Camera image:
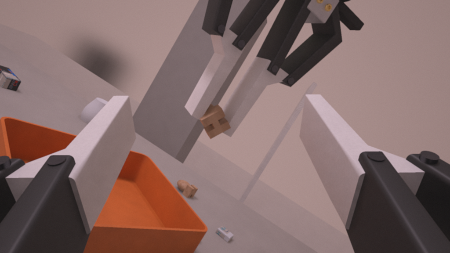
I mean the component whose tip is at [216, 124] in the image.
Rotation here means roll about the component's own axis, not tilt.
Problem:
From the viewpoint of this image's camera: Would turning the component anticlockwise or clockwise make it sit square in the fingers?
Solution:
Anticlockwise
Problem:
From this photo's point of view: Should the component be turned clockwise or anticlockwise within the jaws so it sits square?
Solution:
Anticlockwise
